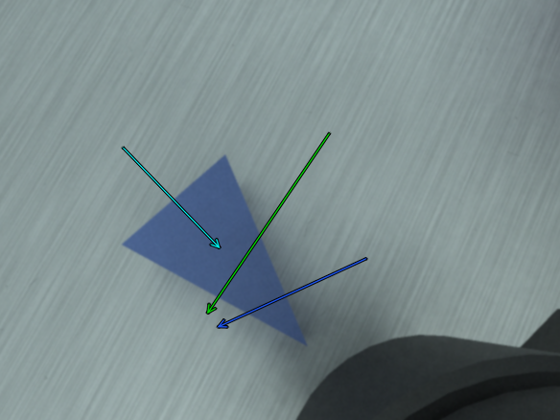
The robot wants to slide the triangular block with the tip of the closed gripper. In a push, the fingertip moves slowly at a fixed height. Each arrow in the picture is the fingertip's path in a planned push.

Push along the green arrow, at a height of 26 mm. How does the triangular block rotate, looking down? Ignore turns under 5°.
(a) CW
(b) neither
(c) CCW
a
